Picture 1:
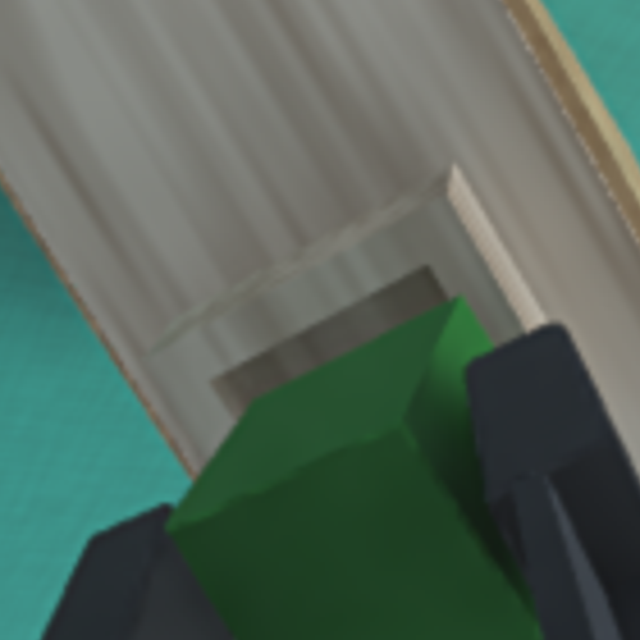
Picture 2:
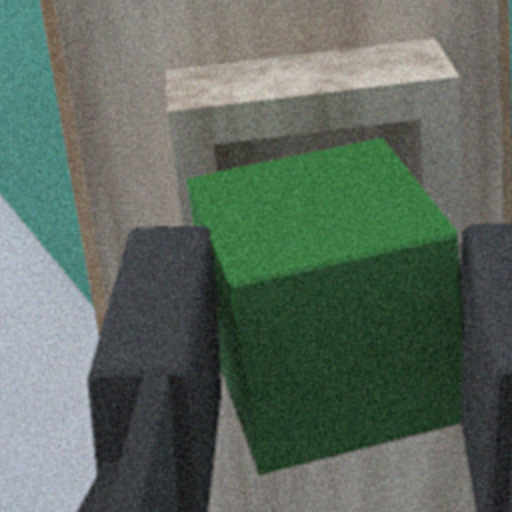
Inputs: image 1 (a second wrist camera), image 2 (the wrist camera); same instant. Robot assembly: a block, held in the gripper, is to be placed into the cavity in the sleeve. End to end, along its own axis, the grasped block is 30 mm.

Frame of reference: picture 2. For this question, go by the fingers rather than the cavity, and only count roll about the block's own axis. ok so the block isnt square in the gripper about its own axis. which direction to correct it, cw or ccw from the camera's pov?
cw
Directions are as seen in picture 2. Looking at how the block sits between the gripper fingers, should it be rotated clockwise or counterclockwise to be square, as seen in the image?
Clockwise
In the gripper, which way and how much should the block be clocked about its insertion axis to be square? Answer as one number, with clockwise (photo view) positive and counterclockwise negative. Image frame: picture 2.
5°
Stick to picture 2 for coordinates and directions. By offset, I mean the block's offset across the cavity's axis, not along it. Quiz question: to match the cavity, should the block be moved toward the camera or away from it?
Away from it
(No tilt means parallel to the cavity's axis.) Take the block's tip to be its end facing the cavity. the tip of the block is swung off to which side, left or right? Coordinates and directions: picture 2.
left
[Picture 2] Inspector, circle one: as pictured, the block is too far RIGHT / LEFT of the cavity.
Left
